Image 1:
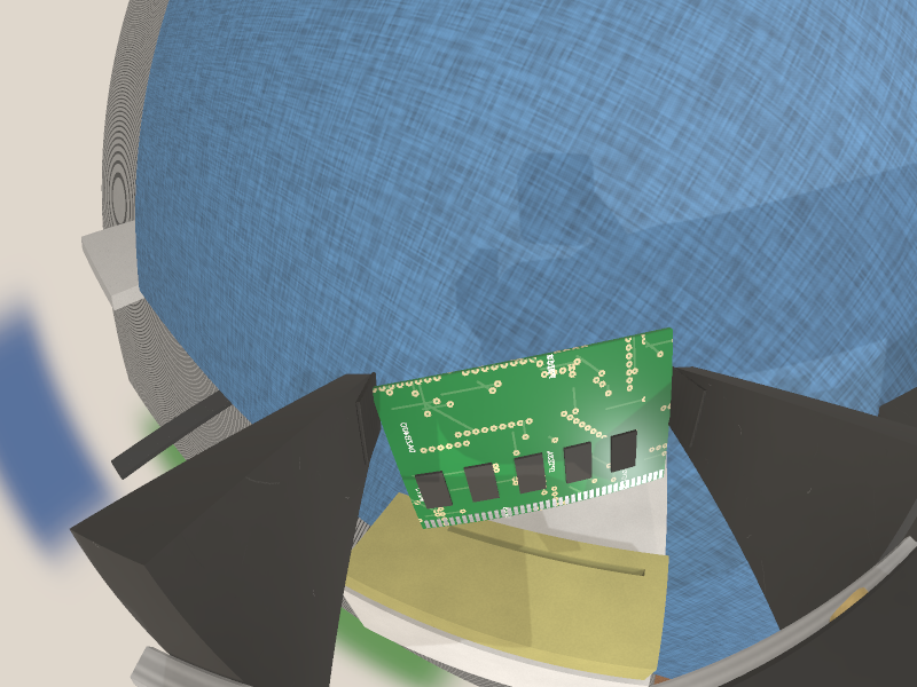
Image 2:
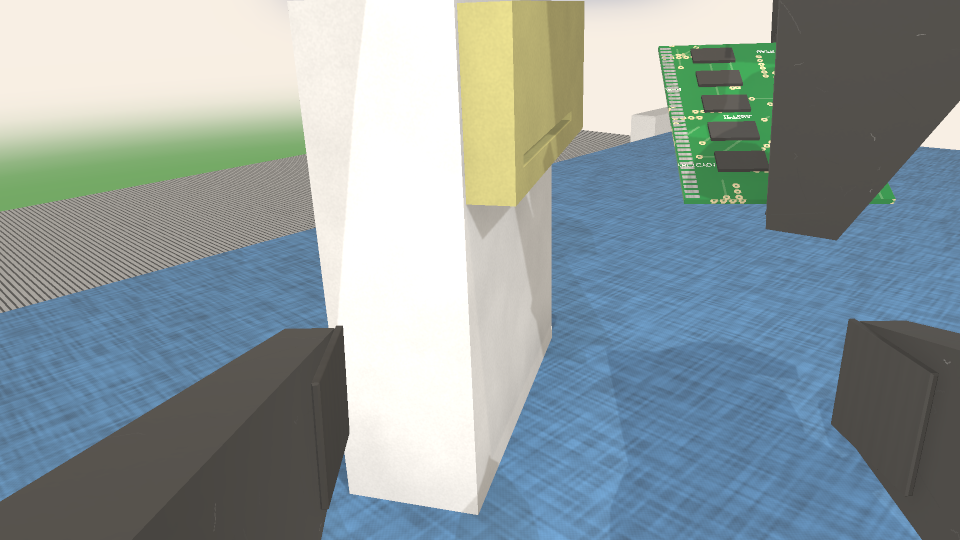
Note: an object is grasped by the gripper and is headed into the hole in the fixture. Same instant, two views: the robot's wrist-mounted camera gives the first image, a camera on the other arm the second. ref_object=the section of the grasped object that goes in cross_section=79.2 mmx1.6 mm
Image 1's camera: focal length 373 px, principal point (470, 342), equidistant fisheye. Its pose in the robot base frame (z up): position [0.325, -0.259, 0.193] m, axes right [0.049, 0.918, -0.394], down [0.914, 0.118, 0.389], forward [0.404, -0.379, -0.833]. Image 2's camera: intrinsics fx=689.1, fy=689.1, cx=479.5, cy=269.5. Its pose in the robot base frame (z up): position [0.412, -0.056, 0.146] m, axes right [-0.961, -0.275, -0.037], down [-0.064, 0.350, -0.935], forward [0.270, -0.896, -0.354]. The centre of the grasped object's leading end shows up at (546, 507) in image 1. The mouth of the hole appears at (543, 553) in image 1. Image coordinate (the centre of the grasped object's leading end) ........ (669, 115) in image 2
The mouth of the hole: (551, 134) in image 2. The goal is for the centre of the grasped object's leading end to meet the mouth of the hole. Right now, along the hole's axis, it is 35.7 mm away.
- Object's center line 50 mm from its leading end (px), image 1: (528, 363)
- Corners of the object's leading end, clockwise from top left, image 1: (428, 525), (656, 476), (658, 479), (428, 528)
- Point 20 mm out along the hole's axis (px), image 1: (548, 523)
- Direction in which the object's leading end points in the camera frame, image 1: [0.19, 0.92, 0.34]
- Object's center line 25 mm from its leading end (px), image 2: (756, 113)
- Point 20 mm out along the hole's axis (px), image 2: (615, 135)
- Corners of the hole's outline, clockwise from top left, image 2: (523, 154), (571, 110), (571, 120), (523, 167)
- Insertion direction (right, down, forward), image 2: [-0.96, -0.06, 0.27]
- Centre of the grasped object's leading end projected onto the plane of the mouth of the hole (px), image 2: (551, 114)
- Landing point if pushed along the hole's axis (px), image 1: (538, 566)
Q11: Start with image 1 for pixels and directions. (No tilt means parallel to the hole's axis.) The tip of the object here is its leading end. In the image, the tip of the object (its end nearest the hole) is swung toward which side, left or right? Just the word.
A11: right
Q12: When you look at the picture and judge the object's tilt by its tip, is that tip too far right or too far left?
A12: The tip is too far right.
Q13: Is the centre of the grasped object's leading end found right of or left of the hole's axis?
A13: Left
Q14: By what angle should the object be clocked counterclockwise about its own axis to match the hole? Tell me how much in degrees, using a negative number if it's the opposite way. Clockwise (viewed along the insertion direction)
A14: -26
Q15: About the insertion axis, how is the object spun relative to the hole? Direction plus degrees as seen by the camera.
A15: CCW 26°
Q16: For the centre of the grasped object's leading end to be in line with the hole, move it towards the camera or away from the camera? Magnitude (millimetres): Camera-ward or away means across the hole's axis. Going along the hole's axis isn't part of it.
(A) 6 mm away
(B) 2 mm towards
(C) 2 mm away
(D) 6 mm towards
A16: A
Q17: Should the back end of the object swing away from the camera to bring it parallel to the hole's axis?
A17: No
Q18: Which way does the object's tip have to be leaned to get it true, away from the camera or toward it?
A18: Away
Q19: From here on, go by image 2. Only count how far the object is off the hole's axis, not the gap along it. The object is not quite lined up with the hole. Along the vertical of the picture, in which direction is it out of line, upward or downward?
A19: Upward
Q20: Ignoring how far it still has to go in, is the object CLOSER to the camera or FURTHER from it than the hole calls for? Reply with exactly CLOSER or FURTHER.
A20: CLOSER
